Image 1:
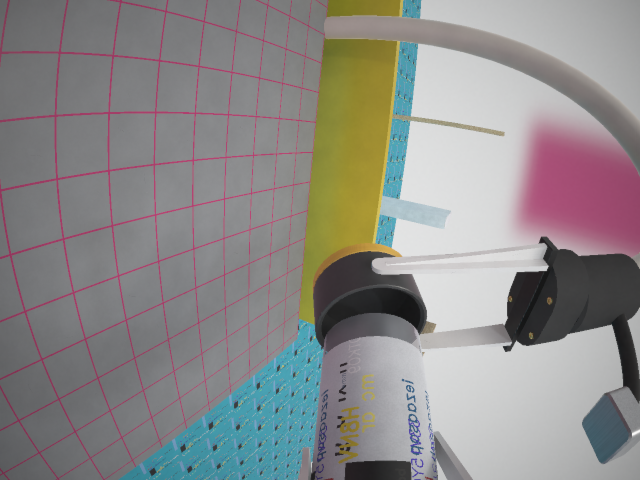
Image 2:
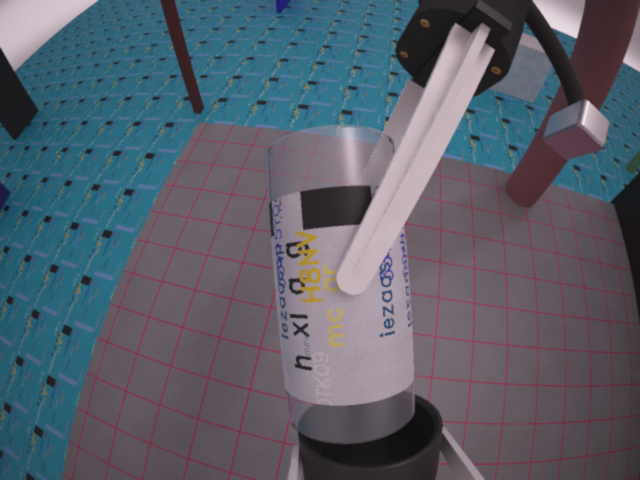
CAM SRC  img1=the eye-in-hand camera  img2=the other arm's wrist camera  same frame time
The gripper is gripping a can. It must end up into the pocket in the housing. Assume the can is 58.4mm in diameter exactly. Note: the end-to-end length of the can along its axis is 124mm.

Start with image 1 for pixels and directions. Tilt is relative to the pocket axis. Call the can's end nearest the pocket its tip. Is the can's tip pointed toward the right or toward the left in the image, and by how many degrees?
Toward the right, 7.6°
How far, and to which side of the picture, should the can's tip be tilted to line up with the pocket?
7.6° to the left
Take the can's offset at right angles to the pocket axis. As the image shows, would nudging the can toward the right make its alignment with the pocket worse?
No
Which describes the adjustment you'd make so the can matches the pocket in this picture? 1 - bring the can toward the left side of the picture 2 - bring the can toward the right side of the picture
2
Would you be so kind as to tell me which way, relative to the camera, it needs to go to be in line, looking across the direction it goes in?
Toward the camera
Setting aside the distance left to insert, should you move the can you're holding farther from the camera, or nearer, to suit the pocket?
Nearer
